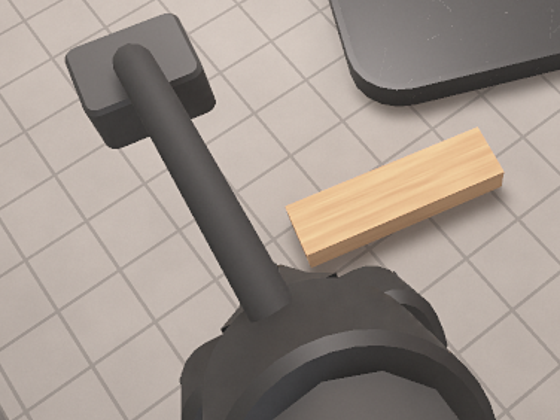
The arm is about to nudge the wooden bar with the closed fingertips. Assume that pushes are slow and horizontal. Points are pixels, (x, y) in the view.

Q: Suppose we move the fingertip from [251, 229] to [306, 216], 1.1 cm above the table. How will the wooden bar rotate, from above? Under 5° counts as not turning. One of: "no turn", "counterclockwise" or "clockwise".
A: no turn
